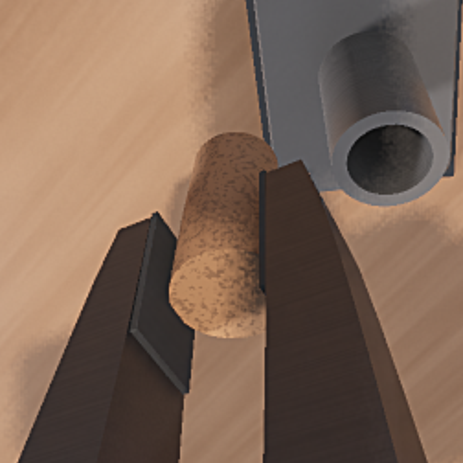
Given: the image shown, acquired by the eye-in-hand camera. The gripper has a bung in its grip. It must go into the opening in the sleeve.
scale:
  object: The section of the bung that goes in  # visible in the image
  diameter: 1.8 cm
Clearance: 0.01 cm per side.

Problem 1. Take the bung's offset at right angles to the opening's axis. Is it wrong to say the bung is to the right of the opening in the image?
Yes
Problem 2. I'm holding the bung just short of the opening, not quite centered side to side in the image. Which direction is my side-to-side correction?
Rightward.
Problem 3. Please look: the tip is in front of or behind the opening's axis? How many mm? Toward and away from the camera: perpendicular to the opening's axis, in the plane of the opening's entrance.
In front, 11.9 mm
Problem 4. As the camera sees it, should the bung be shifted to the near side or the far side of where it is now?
the far side
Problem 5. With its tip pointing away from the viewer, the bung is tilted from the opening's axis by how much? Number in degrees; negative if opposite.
0
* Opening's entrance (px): [389, 160]
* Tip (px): [236, 167]
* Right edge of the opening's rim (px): [433, 155]
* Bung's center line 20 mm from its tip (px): [233, 236]
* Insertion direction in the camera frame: [0.01, -0.56, 0.83]
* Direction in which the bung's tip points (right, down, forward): [0.01, -0.56, 0.83]
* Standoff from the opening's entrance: 12.6 mm
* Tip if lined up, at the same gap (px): [399, 197]
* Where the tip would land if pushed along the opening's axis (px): [237, 131]
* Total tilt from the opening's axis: 0°
